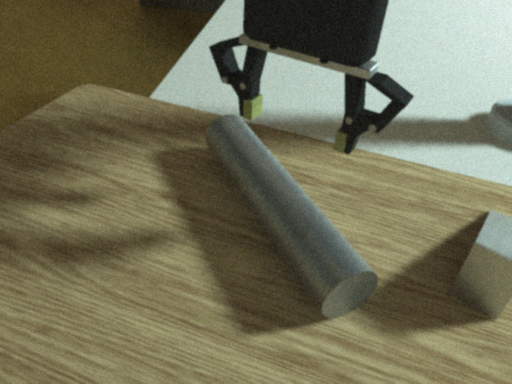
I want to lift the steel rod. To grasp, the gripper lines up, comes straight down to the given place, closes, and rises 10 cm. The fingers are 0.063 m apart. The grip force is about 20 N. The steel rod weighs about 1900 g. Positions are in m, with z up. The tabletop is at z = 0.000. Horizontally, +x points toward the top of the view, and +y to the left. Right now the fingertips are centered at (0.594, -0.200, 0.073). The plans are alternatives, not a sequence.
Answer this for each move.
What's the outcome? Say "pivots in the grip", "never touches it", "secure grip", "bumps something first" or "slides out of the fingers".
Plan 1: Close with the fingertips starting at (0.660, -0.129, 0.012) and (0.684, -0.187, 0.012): pivots in the grip
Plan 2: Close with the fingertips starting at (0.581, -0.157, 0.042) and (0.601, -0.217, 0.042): never touches it
